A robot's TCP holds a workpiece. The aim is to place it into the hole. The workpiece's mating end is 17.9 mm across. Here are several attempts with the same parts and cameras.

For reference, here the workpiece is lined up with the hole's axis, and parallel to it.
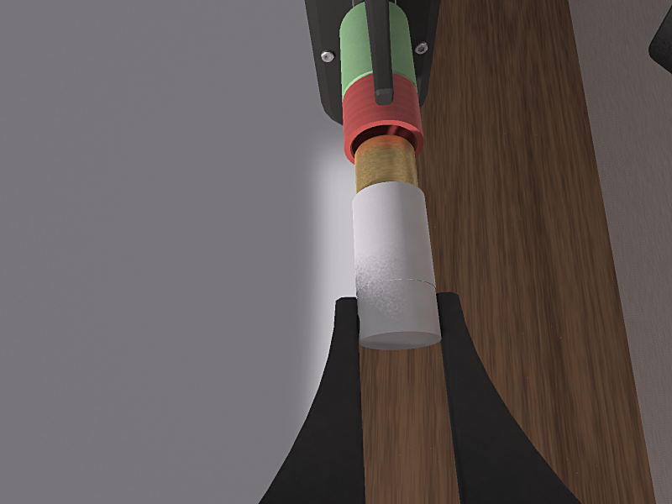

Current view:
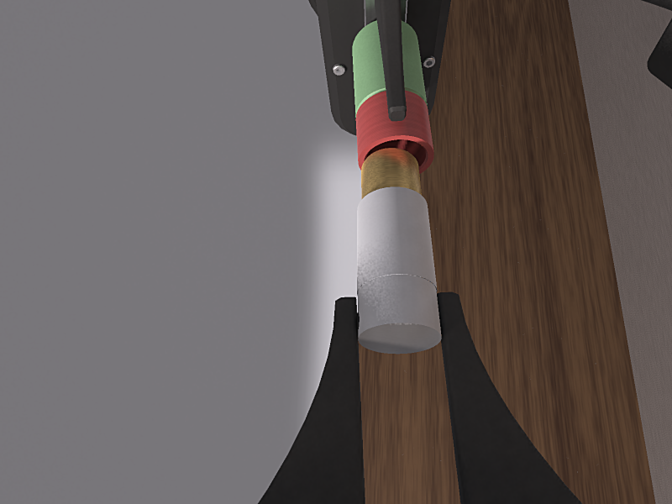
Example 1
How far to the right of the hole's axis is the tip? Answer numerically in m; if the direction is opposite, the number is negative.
-0.0021
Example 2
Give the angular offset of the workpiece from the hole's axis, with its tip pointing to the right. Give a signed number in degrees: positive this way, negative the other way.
1
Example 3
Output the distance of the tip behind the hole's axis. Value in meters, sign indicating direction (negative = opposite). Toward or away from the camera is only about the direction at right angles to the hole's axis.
-0.0013
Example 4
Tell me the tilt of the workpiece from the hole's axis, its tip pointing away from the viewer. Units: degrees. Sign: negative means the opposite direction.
9
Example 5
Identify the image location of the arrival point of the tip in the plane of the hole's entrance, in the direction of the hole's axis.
(388,158)
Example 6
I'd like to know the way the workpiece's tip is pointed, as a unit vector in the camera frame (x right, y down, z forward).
[0.03, -0.84, 0.54]

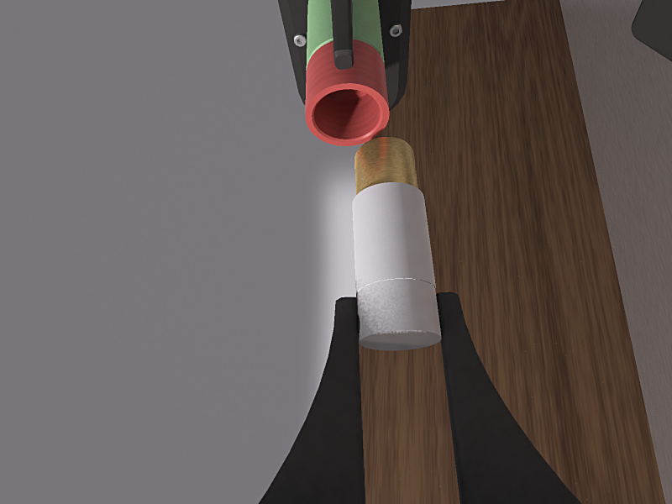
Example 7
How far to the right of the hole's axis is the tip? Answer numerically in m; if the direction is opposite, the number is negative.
0.0101
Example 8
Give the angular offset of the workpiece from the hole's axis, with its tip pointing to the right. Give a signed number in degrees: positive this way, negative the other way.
0
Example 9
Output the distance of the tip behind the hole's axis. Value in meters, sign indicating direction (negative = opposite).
0.0118
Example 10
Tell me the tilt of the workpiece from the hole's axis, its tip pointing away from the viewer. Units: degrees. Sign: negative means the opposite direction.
-2
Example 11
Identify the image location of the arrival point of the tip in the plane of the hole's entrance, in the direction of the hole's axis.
(382,142)
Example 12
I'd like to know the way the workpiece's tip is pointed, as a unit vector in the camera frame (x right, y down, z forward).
[-0.02, -0.90, 0.44]

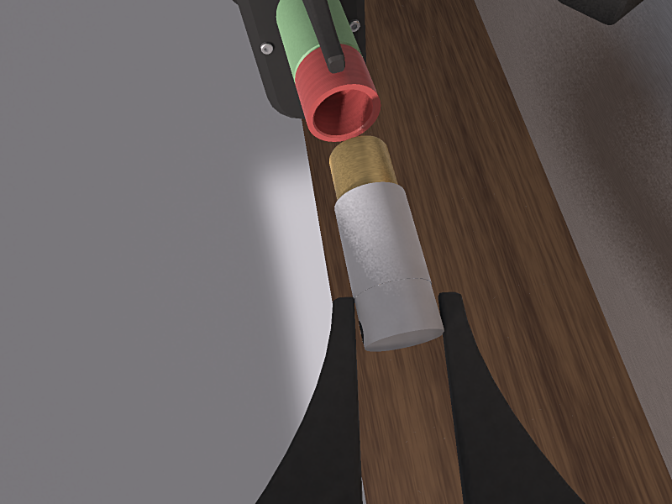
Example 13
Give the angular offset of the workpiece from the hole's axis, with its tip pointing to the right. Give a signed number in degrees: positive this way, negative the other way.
4
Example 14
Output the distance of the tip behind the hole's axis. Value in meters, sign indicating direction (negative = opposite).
-0.0001
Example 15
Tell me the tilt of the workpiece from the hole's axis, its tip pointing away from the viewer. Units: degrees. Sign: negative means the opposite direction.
-1
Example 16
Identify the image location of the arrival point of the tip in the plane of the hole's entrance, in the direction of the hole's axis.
(344,114)
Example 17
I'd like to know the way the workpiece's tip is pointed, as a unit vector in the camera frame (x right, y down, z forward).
[-0.18, -0.90, 0.40]

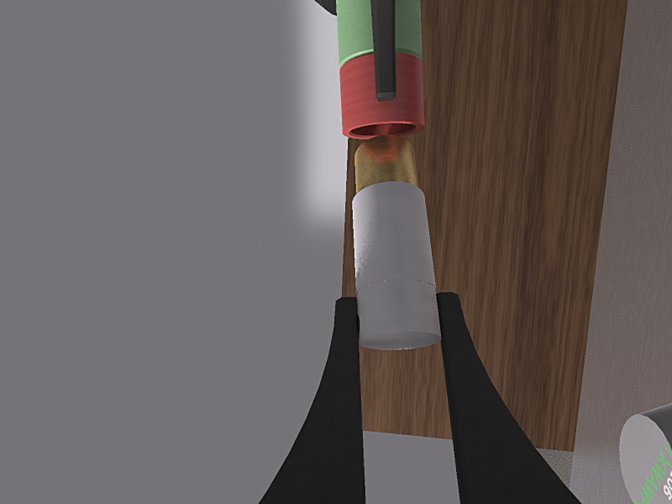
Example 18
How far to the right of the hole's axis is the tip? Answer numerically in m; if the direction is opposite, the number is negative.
0.0000
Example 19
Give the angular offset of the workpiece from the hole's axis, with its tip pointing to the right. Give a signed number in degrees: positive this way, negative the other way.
-2
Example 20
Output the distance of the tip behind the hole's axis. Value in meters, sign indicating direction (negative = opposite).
0.0021
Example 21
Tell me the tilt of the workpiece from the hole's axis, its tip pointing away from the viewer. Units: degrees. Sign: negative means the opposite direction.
29
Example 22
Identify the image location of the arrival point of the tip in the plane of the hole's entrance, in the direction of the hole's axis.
(383,132)
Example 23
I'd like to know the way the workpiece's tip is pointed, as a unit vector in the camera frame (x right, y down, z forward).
[-0.02, -0.91, 0.42]

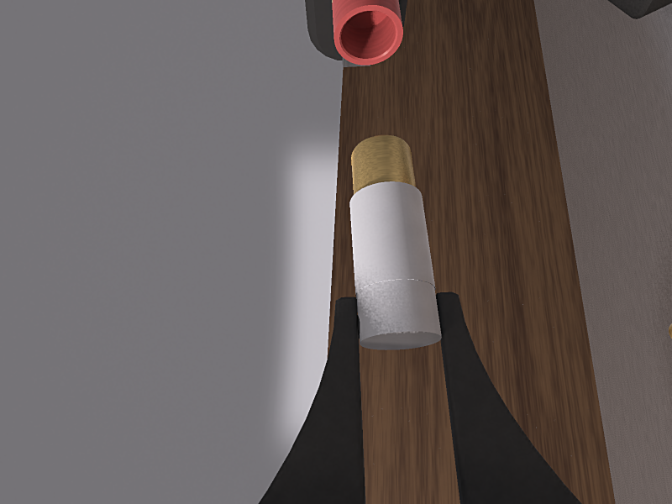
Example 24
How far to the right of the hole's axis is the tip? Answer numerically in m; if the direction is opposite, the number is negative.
0.0000
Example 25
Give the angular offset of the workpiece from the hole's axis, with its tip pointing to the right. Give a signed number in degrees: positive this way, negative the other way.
0
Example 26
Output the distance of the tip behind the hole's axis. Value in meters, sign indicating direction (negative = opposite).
0.0000
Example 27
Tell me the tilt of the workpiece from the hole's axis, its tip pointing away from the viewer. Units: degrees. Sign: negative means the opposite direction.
0
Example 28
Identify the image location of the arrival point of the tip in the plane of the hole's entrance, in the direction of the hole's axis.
(368,37)
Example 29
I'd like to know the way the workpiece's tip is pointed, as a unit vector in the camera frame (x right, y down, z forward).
[-0.04, -0.91, 0.42]

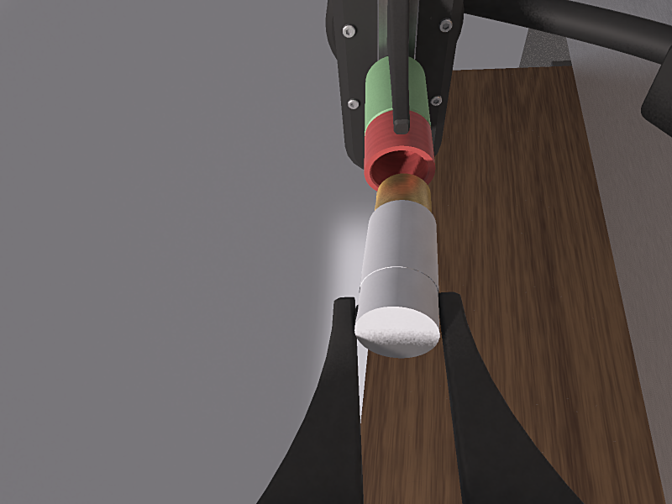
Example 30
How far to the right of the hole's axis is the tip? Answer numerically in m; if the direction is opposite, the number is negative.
0.0010
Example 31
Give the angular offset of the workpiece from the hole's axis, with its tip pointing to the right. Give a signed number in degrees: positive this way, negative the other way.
3
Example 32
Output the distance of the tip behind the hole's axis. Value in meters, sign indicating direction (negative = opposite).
0.0017
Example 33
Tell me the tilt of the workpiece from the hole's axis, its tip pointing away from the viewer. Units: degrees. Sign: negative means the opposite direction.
14
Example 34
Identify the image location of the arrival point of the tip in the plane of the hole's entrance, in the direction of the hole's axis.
(402,175)
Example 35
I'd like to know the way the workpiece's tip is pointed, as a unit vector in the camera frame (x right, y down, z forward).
[0.14, -0.68, 0.72]

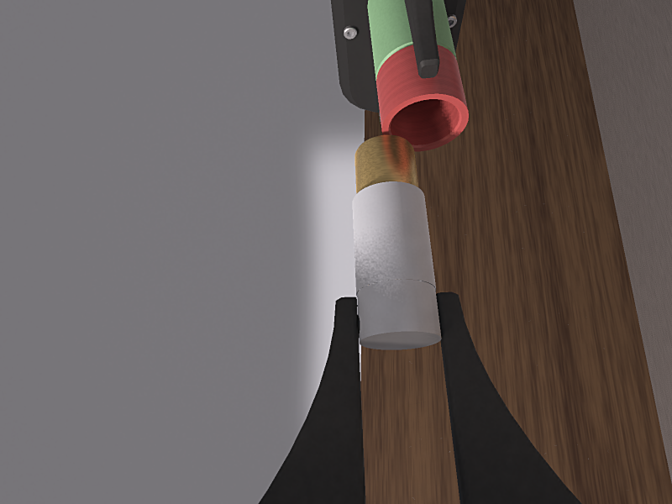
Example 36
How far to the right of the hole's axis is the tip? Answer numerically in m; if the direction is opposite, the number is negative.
-0.0126
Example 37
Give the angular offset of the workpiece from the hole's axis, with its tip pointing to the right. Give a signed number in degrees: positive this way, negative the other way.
1
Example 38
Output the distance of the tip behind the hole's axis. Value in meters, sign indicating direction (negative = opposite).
0.0075
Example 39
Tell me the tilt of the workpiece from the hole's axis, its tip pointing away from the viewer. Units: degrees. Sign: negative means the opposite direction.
1
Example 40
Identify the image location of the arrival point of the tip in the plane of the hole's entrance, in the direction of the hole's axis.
(383,149)
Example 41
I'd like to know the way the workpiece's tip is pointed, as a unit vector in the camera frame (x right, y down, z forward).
[-0.02, -0.91, 0.42]
